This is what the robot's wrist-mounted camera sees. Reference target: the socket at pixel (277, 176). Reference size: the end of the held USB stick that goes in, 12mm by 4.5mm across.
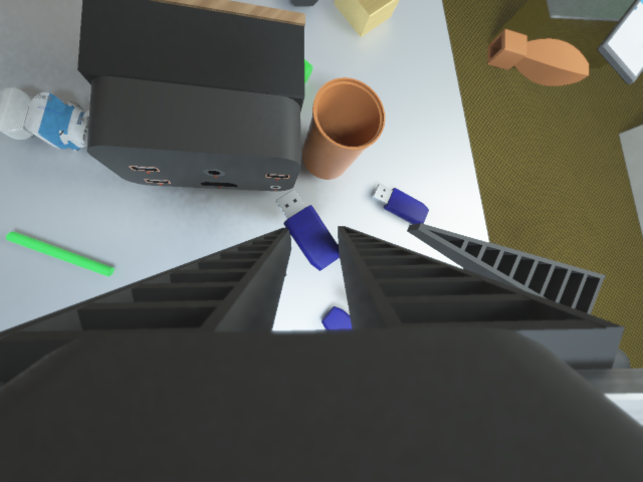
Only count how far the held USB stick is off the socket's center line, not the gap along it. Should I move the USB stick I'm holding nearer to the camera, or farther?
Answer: I should move it farther.
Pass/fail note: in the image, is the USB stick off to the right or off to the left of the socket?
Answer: Off to the right
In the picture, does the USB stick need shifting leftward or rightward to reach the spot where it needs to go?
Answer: It needs shifting leftward.
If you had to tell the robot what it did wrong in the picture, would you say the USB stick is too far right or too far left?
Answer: I'd say it's too far right.
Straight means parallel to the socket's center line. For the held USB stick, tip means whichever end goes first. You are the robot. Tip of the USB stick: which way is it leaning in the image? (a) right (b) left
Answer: b
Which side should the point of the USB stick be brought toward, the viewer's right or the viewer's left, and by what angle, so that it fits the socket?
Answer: The viewer's right, 33.6°
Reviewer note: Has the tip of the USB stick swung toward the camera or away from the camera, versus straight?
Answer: The tip has swung 3.5° toward the camera.
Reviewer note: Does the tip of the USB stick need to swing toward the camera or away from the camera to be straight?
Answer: The tip needs to swing 3.5° away from the camera.
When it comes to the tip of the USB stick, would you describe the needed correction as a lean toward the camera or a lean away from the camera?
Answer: Away
